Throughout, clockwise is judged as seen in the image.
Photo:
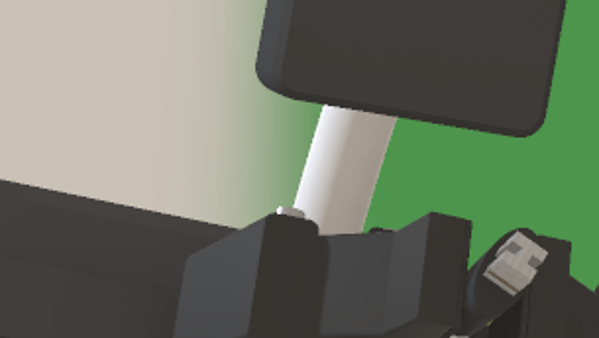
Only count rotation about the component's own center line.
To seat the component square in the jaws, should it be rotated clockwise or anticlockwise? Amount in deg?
Anticlockwise, 24.6°
